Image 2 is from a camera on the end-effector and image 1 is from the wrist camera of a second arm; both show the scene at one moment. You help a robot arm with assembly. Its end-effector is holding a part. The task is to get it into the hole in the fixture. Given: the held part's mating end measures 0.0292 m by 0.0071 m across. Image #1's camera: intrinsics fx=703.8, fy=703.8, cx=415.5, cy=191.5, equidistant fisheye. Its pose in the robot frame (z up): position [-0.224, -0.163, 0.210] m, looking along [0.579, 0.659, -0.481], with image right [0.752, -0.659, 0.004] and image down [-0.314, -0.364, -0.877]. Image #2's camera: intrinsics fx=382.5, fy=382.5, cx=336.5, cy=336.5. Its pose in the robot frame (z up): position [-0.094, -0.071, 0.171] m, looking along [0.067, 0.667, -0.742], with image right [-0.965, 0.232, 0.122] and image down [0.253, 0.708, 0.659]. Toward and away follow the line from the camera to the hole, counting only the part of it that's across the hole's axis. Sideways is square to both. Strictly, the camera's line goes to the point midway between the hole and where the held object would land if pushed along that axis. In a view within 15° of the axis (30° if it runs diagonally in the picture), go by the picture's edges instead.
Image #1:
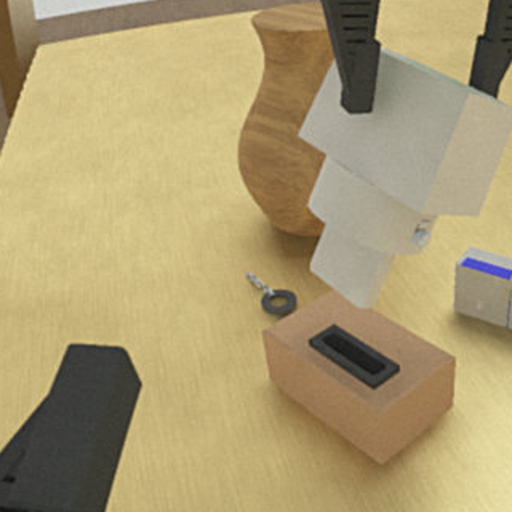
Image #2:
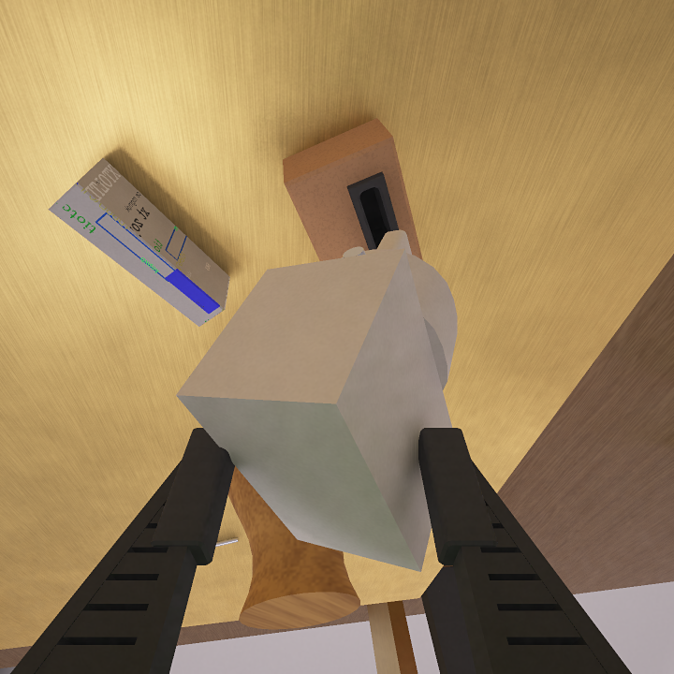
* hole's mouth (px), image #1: [352, 351]
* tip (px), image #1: [339, 287]
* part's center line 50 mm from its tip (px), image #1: [394, 159]
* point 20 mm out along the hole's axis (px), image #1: [350, 310]
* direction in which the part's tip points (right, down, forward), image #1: [-0.39, 0.89, 0.22]
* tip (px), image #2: [405, 268]
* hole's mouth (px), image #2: [379, 225]
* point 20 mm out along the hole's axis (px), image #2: [390, 250]
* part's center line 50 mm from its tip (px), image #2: [360, 374]
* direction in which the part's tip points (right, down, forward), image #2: [0.34, -0.65, 0.68]
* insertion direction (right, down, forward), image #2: [-0.12, -0.66, 0.74]
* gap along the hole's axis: 30.1 mm
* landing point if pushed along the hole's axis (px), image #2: [386, 228]
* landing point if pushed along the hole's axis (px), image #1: [344, 351]
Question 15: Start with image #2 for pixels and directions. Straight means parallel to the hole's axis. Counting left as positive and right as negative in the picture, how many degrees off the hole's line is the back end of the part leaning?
25°
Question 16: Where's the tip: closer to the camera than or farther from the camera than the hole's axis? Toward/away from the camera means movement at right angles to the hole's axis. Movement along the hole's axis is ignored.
farther
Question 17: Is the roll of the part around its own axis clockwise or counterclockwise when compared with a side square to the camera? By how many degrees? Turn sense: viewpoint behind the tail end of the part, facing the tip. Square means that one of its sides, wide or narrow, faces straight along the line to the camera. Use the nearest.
counterclockwise, 33 deg
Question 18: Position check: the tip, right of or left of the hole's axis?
right
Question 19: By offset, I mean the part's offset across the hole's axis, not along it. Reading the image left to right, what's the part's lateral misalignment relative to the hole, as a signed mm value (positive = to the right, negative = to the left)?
+1.8 mm
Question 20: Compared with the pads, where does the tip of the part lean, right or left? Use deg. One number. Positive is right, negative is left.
20
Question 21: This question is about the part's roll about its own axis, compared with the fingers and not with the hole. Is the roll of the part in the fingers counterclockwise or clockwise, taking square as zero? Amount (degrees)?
counterclockwise, 21 deg
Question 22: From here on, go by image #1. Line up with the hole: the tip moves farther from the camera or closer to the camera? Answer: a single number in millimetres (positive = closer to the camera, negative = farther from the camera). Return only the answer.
0.4
